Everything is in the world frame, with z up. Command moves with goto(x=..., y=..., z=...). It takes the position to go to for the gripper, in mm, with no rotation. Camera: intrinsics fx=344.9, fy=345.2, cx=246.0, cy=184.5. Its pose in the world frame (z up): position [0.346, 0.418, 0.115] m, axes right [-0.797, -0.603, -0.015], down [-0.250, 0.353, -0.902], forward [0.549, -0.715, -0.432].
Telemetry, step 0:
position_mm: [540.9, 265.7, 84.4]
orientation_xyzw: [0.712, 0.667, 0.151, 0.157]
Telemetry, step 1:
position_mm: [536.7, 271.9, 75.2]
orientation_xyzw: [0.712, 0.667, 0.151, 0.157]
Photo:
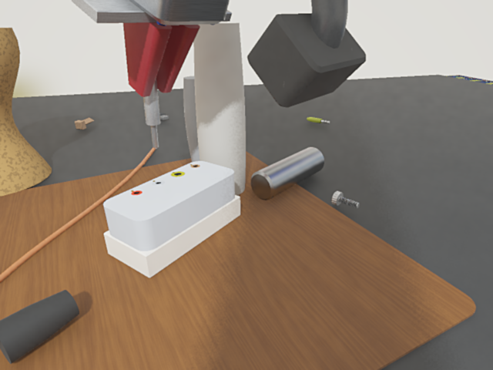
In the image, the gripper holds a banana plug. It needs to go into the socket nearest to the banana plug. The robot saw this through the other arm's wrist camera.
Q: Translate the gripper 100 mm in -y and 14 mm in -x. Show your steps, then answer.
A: Now at [536.7, 271.9, 75.2]
Move by [-14.0, -100.0, 0.0]
x: 536.7 - 14.0 = 522.7
y: 271.9 - 100.0 = 171.9
z: 75.2 + 0.0 = 75.2
Final answer: goto(x=522.7, y=171.9, z=75.2)
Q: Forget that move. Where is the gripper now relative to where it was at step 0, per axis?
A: [-4.2, 6.2, -9.2]
